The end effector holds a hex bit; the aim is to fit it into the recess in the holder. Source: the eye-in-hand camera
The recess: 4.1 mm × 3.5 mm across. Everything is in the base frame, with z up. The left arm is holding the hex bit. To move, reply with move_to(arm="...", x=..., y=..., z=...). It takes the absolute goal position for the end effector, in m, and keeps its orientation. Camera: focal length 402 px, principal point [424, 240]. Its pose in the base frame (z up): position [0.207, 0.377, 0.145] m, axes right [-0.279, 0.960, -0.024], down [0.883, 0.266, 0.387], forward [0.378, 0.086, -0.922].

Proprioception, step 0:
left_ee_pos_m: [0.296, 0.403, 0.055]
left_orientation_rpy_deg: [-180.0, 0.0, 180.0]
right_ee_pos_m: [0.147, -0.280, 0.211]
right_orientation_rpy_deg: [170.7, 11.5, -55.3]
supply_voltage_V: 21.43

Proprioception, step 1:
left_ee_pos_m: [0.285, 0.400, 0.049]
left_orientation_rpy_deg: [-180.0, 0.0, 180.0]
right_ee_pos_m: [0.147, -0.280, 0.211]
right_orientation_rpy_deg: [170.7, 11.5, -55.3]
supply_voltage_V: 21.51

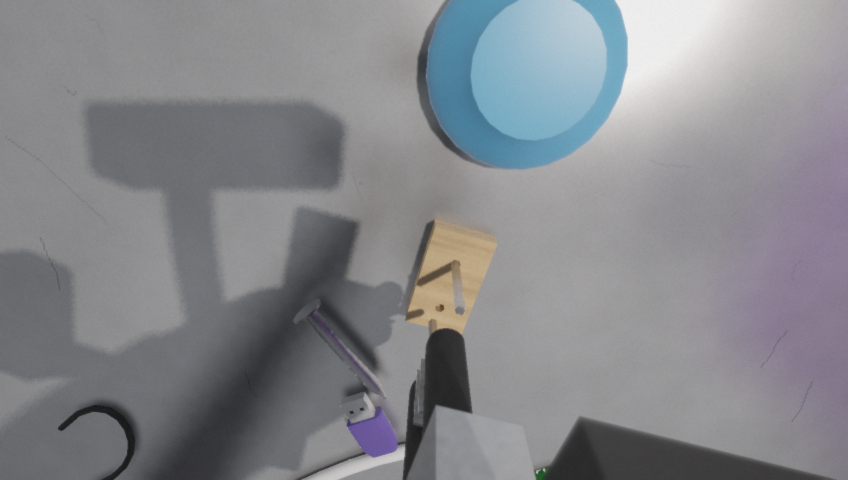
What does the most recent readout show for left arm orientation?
[-180.0, 0.0, 180.0]

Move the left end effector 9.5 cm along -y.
move_to(arm="left", x=0.285, y=0.305, z=0.049)

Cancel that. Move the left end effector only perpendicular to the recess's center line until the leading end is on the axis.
move_to(arm="left", x=0.285, y=0.403, z=0.049)
